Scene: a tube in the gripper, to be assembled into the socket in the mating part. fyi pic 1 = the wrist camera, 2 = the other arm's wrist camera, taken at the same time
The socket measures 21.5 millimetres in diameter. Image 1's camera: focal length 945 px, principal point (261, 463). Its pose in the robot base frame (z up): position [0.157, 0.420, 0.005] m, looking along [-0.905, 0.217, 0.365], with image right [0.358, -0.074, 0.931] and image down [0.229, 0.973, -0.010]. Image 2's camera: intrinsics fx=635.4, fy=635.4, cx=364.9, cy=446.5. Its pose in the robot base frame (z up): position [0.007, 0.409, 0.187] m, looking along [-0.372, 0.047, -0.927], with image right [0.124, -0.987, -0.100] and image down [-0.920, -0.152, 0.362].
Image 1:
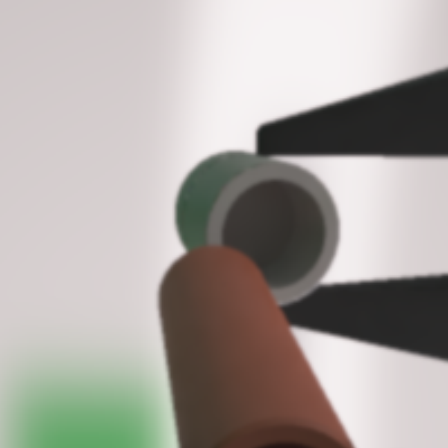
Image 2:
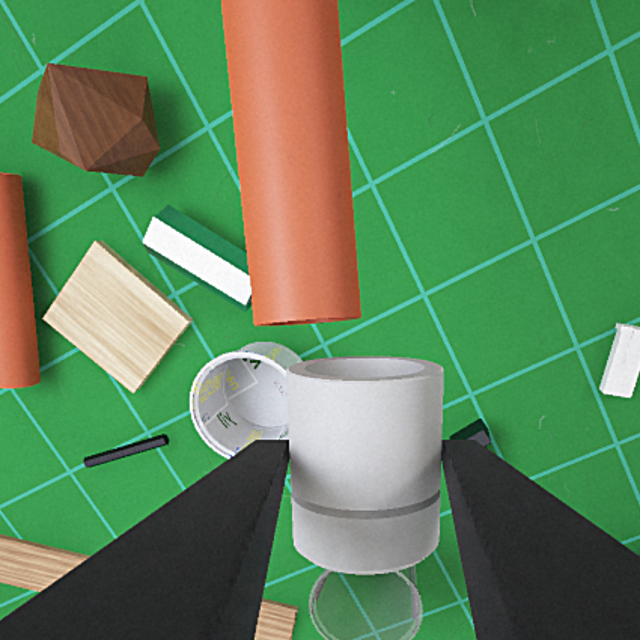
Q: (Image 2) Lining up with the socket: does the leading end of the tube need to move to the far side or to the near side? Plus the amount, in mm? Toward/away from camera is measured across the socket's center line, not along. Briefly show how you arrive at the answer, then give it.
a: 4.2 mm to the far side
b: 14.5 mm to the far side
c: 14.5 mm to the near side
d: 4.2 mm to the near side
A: Image 2: tip at (308, 321), socket at (364, 367)
Image 1: tip at (212, 300), socket at (274, 235)
Let g be the gap along the axis, d the offset away from image 2's camera, and s the offset to the right in image 2
s ≈ -10.4 mm
In image 2 it looks 8.9 mm out along the axis: 0.99 g + 0.16 d + 0.01 s = 8.9
In image 1 it looks -4.9 mm out along the axis: 0.31 g - 0.82 d - 0.47 s = -4.9
Solving: g = 6.8 mm, d = 14.5 mm
Final answer: c
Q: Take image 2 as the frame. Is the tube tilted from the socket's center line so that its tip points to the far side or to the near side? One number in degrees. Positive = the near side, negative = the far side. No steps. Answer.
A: 7
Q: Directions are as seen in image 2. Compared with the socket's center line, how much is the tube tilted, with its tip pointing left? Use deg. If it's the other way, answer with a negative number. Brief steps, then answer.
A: Tip at (308, 321)
50 mm back along its center line: (283, 47)
If it were straight, that would be at (298, 32)
The difference has a component of 17.2 px left
At about 5.57 px/mm, that's 17.2 / 5.57 = 3.1 mm
Its rear end leans asin(3.1 / 50) = 4° that way, so its tip points right
Final answer: -4
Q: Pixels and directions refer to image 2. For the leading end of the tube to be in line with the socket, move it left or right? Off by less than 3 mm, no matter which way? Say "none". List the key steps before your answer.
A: Tip at (308, 321), socket at (364, 367)
Gap along the axis ≈ 6.8 mm
Pushed straight in, it lands at (309, 356)
Its miss has a component of 54.9 px left
Scale that way ≈ 5.27 px/mm
Offset = 54.9 / 5.27 = 10.4 mm
Final answer: right
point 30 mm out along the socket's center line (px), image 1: (323, 261)
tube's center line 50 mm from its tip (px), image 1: (244, 396)
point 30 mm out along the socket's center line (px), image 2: (363, 187)
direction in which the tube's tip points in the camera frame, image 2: [0.08, 0.98, 0.16]
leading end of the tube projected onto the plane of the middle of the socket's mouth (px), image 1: (205, 293)
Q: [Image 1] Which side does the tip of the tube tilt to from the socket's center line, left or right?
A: right
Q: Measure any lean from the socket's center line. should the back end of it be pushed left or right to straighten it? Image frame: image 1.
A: right
